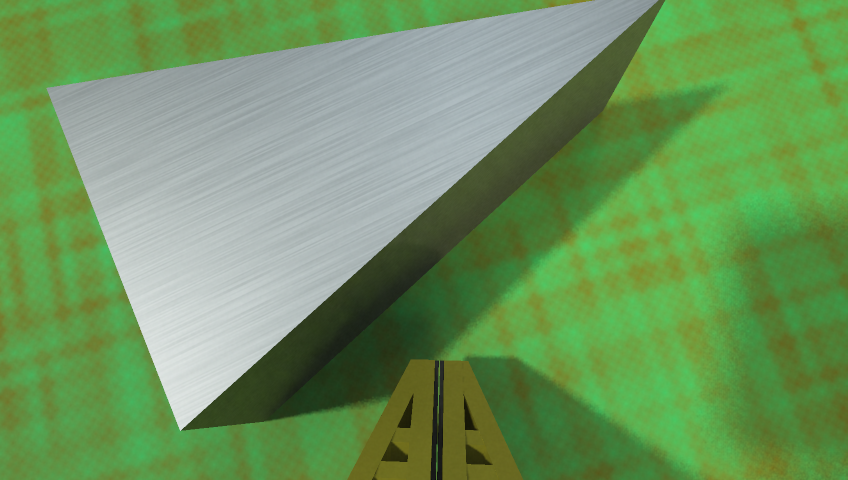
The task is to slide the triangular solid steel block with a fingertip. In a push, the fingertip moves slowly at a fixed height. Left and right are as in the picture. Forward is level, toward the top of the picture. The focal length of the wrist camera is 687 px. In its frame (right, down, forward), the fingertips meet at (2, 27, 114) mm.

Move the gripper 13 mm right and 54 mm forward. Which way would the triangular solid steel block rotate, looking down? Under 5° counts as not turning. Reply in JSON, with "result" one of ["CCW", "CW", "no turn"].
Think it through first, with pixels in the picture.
The push goes from (438, 401) to (505, 102).
In the picture, it goes mostly up.
The center of mass is at (330, 201). Projected to the push's height, it's at (338, 216).
The push's line passes right of the center of mass.
Pushing up, right of the center of mass, turns it counterclockwise.
Answer: {"result": "CCW"}
